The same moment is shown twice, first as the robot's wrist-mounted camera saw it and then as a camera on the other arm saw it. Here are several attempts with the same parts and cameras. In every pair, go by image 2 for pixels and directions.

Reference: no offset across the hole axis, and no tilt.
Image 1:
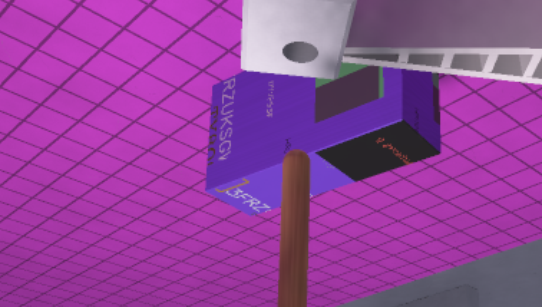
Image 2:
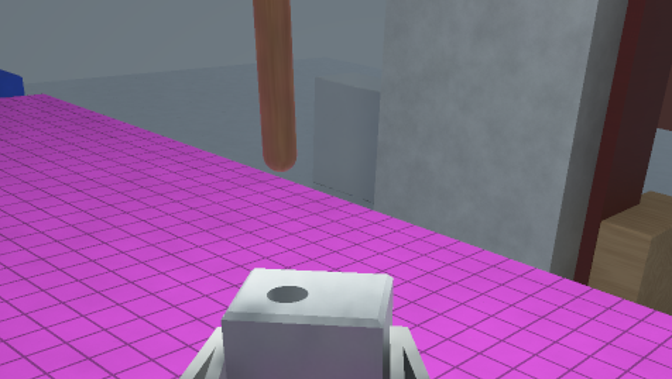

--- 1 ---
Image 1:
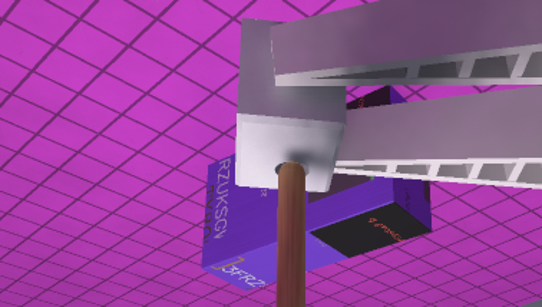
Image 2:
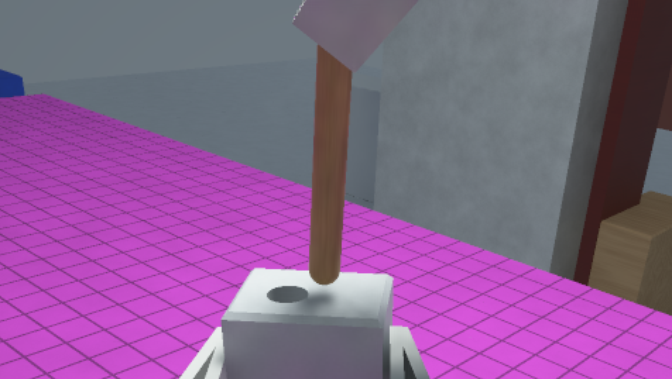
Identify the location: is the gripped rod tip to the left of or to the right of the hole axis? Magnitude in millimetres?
right, 7 mm
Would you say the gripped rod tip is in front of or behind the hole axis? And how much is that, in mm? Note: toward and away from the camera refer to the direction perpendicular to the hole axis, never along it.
in front, 1 mm
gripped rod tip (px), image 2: [323, 283]
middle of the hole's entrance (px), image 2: [287, 294]
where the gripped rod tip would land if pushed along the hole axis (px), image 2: [324, 294]

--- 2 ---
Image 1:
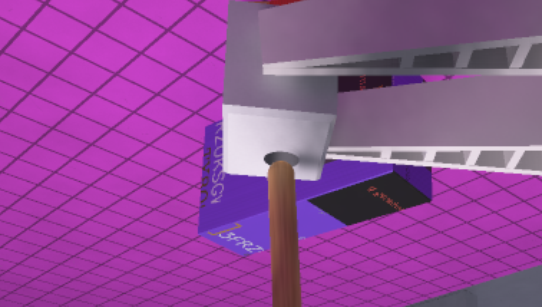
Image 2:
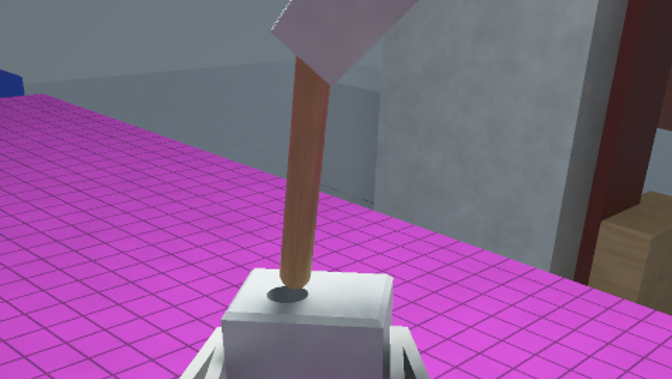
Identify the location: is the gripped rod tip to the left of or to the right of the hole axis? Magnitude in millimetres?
right, 1 mm
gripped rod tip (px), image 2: [294, 286]
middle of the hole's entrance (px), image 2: [287, 294]
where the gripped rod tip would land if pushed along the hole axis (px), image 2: [294, 294]

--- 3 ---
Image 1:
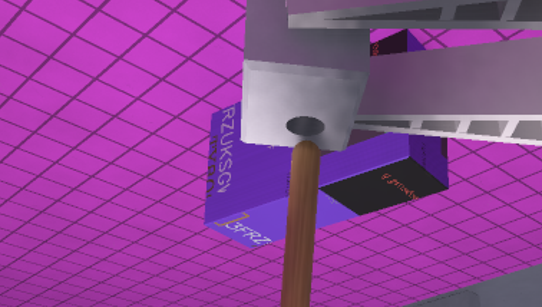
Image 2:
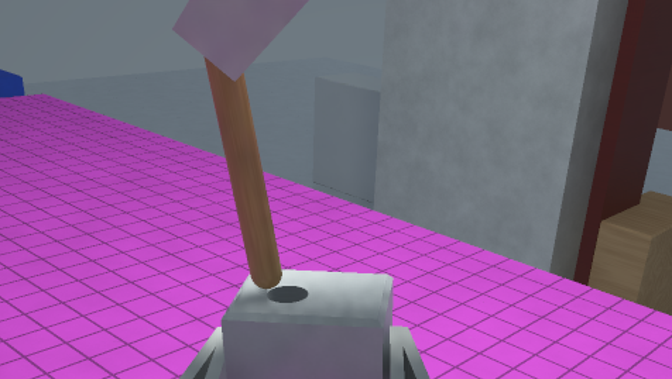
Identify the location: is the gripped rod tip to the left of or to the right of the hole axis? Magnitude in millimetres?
left, 4 mm
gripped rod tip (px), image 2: [269, 287]
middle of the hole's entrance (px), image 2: [287, 294]
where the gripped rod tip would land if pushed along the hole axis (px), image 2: [269, 295]
